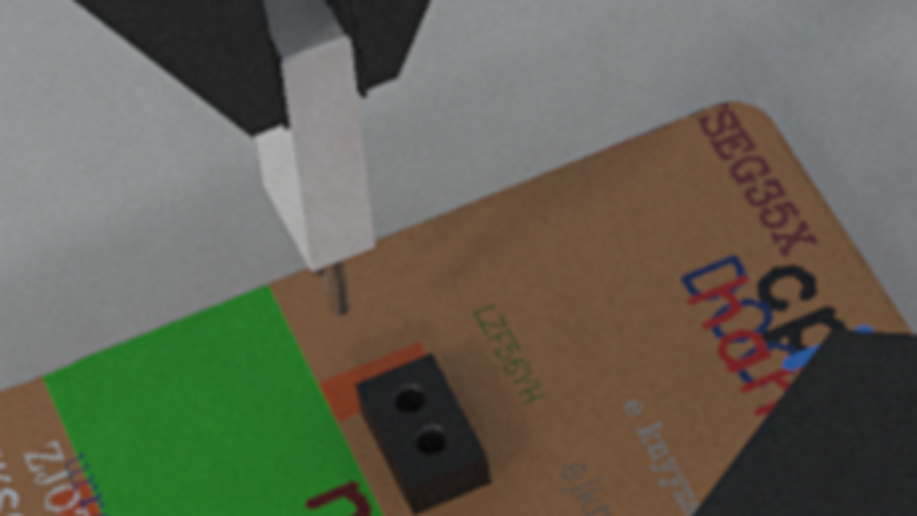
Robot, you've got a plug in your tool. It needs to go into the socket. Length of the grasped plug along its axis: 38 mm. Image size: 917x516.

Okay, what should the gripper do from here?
Swing the plug's top 3° to the left, pivoting on its tip. Move the plug 5.8 mm to the right and 12.8 mm toward the viewer. Then guide it straight in.
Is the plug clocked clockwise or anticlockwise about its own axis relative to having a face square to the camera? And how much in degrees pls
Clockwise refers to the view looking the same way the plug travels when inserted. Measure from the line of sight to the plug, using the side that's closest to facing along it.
17° anticlockwise
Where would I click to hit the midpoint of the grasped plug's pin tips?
(328, 287)
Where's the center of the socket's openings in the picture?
(420, 419)
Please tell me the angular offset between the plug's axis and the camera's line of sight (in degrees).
38
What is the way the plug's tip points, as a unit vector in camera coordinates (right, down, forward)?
[0.01, 0.65, 0.76]
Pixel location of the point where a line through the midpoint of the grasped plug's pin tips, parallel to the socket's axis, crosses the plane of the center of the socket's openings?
(335, 321)
